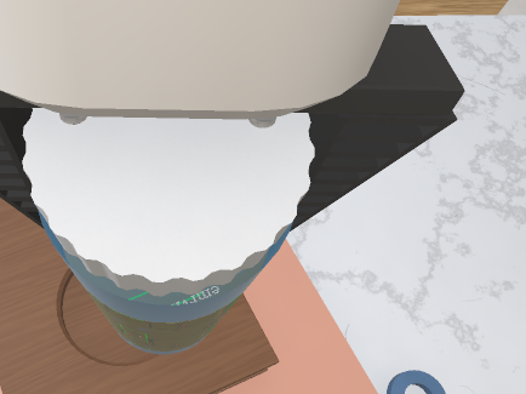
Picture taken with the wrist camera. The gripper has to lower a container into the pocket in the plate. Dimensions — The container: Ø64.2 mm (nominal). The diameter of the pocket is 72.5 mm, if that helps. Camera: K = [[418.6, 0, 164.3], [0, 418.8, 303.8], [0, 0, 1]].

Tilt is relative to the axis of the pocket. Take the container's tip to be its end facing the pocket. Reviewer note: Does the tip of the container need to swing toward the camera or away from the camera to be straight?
The tip needs to swing 7° toward the camera.
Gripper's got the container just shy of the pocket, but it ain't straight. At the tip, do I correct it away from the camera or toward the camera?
Toward
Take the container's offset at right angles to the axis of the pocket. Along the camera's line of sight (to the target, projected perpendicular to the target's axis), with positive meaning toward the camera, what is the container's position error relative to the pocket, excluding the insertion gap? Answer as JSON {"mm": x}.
{"mm": 4}
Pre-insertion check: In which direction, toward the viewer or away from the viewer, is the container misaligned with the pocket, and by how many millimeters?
Toward the viewer, 4 mm
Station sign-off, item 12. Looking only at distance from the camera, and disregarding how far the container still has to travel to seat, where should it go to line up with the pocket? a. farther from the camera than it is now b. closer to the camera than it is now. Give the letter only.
a
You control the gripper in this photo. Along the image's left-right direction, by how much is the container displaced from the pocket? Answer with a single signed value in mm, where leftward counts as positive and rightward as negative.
-23 mm
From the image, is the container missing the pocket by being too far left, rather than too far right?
No
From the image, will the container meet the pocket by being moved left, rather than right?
Yes
